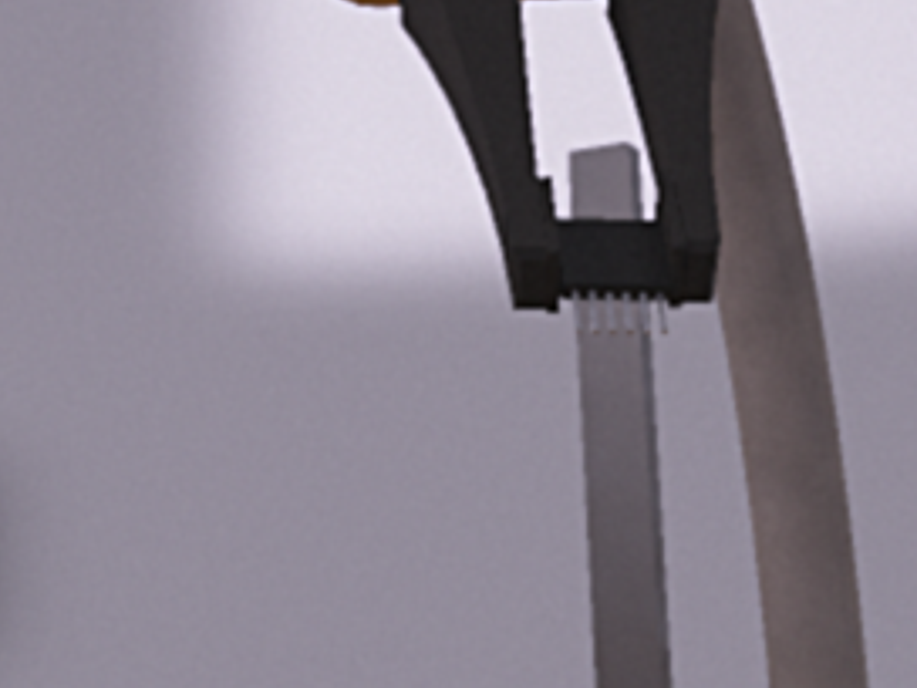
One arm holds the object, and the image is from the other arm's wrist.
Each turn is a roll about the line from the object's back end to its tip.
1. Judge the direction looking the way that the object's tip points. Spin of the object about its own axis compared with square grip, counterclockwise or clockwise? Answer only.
counterclockwise
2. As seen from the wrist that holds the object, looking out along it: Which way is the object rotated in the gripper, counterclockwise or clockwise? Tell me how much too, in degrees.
5 degrees counterclockwise
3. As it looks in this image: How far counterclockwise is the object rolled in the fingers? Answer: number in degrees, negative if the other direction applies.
-5
